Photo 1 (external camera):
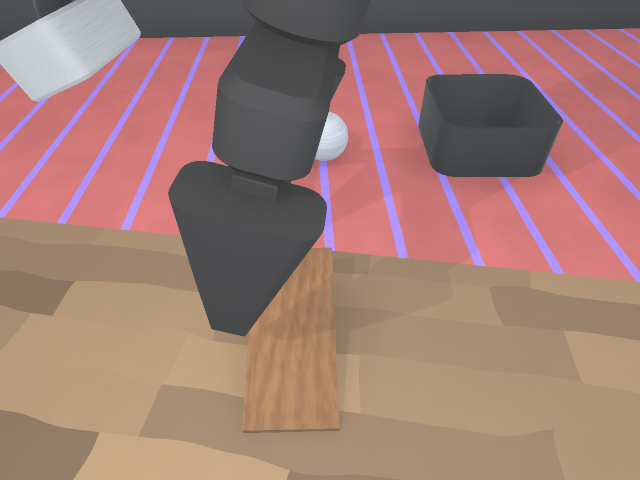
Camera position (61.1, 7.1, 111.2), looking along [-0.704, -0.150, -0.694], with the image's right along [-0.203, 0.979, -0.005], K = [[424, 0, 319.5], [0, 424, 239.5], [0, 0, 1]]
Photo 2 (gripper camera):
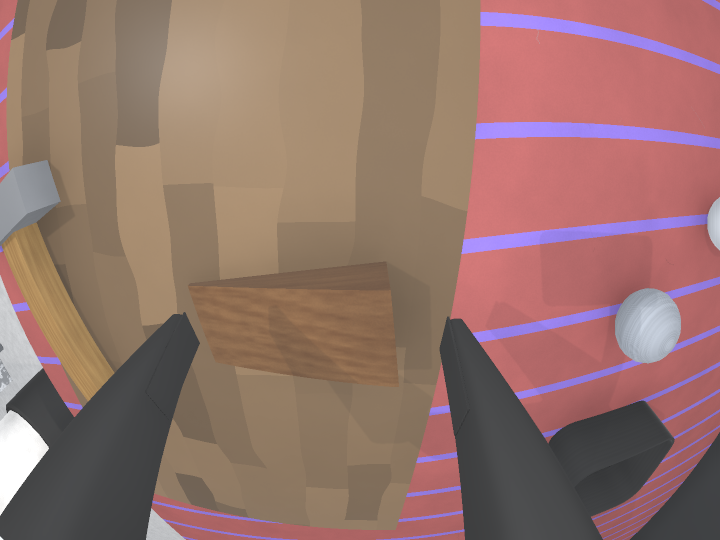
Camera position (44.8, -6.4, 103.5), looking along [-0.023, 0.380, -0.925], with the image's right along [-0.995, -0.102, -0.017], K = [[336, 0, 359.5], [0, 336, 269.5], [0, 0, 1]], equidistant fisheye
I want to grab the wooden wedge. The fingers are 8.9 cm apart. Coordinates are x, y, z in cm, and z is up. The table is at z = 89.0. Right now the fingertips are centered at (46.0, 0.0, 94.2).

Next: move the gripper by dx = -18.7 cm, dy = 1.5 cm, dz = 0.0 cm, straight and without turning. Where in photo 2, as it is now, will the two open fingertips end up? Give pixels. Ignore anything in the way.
(617, 383) and (708, 359)

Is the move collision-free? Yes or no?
Yes

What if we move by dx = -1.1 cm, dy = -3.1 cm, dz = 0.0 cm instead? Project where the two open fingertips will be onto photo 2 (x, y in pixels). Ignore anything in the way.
(211, 251) and (494, 250)

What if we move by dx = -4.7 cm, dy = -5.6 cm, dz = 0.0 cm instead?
(330, 179) and (602, 194)

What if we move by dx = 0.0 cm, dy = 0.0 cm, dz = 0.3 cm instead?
(189, 332) and (444, 338)

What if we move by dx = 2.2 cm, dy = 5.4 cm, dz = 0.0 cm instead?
(172, 415) and (361, 433)

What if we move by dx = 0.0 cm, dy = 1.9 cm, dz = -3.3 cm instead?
(228, 324) and (419, 327)

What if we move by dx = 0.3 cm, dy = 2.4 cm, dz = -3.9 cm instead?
(227, 326) and (409, 329)

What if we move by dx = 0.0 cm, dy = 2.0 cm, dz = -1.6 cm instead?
(215, 347) and (424, 352)

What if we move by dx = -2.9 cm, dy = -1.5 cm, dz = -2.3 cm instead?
(282, 275) and (507, 275)
